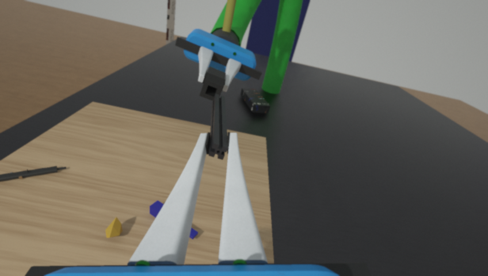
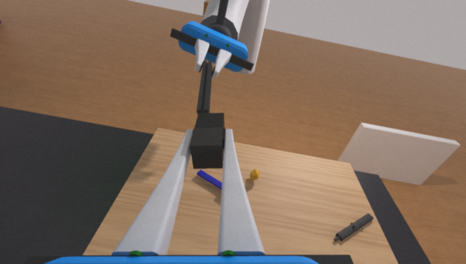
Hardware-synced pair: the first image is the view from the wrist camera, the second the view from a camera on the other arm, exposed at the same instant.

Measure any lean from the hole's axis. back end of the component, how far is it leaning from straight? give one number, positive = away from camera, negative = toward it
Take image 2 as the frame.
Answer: -6°

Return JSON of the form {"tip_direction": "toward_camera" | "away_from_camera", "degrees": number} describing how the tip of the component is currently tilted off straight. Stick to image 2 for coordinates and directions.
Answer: {"tip_direction": "away_from_camera", "degrees": 6}

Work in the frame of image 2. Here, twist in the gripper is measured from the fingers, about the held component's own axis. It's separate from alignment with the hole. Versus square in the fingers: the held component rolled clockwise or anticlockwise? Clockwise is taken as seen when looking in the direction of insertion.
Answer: Clockwise

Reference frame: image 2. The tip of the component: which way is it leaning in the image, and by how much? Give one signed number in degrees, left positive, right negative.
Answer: -4°

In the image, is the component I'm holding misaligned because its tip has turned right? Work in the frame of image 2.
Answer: Yes
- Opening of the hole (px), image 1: (211, 91)
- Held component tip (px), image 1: (218, 99)
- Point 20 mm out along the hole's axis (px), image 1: (209, 98)
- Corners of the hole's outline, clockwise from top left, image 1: (208, 85), (217, 88), (214, 97), (205, 93)
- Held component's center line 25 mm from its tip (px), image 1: (218, 108)
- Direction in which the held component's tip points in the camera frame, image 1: [-0.09, -0.48, 0.87]
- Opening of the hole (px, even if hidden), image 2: (212, 123)
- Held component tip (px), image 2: (202, 114)
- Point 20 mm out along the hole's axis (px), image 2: (213, 111)
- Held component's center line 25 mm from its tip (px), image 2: (204, 99)
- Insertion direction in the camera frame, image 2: [-0.01, 0.56, -0.83]
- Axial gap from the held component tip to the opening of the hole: 14.4 mm
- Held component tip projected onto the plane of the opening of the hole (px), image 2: (200, 123)
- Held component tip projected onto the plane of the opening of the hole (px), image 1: (219, 93)
